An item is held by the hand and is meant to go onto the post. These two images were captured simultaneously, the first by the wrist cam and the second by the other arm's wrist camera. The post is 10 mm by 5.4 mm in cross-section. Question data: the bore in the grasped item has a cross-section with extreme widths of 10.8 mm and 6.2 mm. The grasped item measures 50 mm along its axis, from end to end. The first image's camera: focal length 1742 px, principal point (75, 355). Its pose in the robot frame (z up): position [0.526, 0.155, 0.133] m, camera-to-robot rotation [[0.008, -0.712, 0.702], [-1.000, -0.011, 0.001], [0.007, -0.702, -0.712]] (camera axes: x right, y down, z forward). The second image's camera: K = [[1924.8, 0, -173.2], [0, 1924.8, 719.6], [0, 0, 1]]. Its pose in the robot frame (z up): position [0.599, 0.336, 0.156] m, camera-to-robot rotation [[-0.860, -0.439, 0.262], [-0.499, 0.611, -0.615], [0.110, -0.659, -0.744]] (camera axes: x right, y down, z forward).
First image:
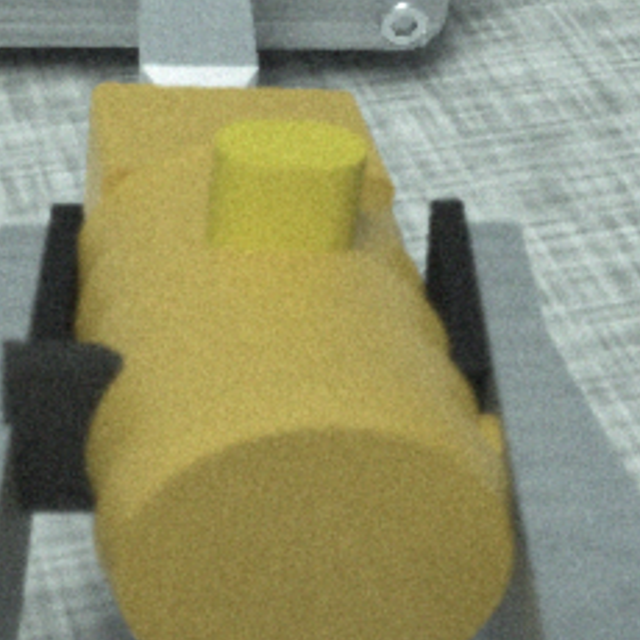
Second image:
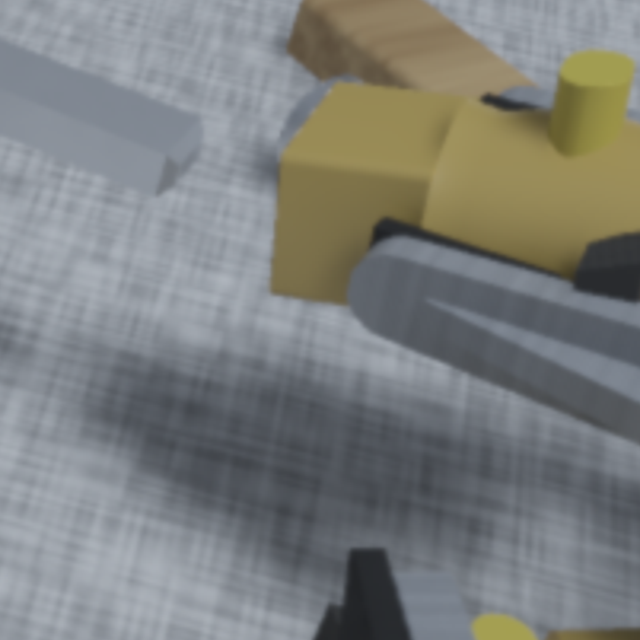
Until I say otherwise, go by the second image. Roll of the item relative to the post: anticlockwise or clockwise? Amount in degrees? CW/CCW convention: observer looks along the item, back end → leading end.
3° clockwise
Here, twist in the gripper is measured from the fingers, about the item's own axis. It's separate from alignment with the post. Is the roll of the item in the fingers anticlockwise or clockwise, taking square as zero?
clockwise
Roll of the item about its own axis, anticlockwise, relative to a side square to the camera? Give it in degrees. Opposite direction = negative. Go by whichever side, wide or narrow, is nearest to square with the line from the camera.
25
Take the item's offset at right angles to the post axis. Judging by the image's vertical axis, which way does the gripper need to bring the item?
Down
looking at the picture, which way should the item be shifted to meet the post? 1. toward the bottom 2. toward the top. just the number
1
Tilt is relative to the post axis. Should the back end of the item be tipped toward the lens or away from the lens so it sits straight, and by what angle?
Away from the lens, 4°
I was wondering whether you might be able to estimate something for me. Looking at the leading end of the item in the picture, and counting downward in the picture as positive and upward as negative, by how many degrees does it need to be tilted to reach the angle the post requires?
-13°
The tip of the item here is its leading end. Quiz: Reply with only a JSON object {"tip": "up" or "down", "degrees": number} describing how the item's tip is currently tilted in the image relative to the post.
{"tip": "down", "degrees": 13}
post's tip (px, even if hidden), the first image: (199, 101)
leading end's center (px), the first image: (215, 179)
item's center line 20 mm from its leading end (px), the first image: (246, 304)
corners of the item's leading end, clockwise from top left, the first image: (91, 80), (358, 89), (330, 272), (79, 265)
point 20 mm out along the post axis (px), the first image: (210, 255)
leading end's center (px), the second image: (302, 187)
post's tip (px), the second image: (189, 161)
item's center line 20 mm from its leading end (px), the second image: (488, 212)
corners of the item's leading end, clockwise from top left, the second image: (337, 77), (322, 218), (267, 298), (279, 152)
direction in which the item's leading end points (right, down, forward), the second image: [-0.89, -0.24, 0.39]
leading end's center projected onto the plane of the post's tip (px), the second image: (195, 144)
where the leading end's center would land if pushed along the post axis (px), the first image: (207, 84)
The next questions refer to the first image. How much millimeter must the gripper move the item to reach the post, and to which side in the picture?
0.8 mm to the left
